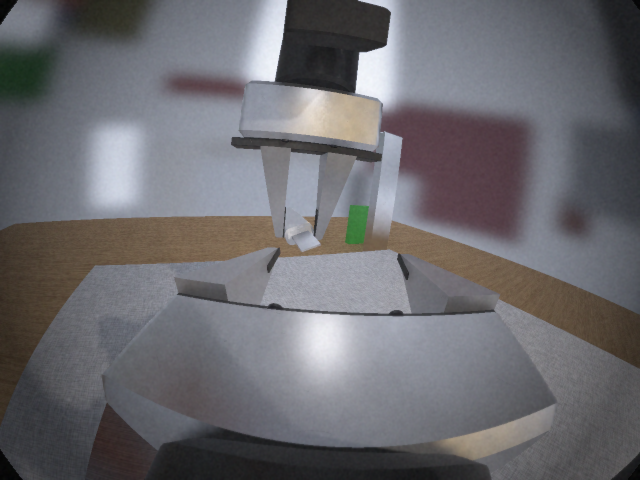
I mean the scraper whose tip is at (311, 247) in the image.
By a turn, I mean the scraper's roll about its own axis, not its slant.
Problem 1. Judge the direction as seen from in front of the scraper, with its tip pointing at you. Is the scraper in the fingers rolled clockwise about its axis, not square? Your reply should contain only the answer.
no
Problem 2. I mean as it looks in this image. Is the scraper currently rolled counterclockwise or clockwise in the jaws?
counterclockwise
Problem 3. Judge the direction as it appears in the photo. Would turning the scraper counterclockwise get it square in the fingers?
no
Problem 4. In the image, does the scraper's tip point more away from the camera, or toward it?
toward
